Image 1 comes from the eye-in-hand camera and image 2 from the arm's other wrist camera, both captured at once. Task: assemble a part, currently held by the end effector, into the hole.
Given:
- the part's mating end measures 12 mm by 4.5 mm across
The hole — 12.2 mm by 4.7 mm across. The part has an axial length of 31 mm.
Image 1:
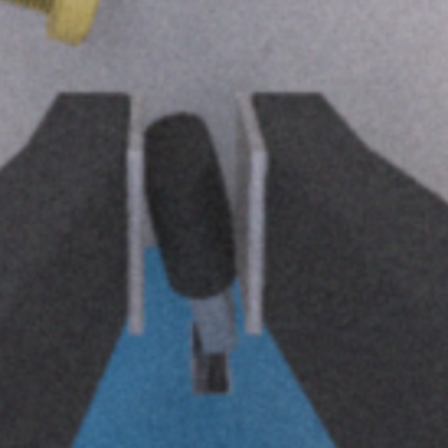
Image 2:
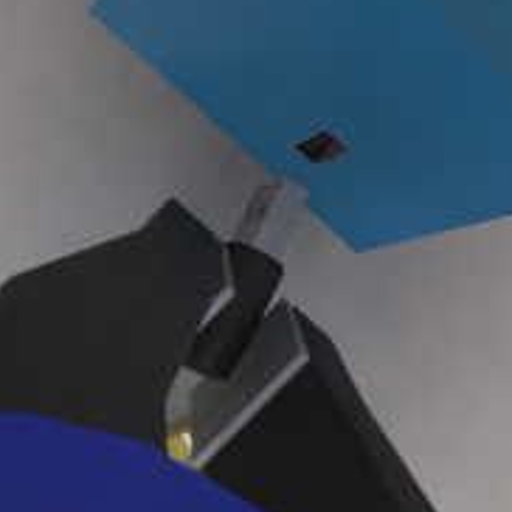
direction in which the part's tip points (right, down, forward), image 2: [0.45, -0.89, 0.11]
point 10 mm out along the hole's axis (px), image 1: (212, 312)
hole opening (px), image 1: (210, 357)
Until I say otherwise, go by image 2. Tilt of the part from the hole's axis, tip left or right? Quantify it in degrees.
left, 11°
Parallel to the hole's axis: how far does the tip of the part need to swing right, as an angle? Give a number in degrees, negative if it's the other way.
11
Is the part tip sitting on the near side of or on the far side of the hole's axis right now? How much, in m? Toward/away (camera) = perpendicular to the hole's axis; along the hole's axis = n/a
near side, 0.0009 m
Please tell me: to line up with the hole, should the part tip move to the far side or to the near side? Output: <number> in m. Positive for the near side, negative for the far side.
-0.0009
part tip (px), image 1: (219, 319)
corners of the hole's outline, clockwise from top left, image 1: (192, 323), (224, 323), (228, 393), (194, 393)
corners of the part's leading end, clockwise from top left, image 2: (258, 184), (286, 175), (311, 190), (282, 198)
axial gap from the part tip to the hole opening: 0.0094 m
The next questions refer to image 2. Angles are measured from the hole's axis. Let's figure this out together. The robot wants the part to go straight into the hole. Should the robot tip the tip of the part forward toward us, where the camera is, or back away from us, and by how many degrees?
Back away from us, 7 degrees.
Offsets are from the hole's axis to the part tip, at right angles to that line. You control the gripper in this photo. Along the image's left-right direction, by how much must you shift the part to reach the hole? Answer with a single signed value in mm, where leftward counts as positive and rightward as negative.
-0.8 mm
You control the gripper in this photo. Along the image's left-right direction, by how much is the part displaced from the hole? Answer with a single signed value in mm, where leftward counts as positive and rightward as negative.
+0.8 mm
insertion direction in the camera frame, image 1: [0.00, 0.70, 0.71]
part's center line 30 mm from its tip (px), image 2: (196, 363)
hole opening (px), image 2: (320, 148)
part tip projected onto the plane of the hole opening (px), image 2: (318, 143)
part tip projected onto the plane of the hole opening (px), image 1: (216, 361)
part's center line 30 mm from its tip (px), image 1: (175, 153)
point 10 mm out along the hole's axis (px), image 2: (284, 195)
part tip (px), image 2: (284, 187)
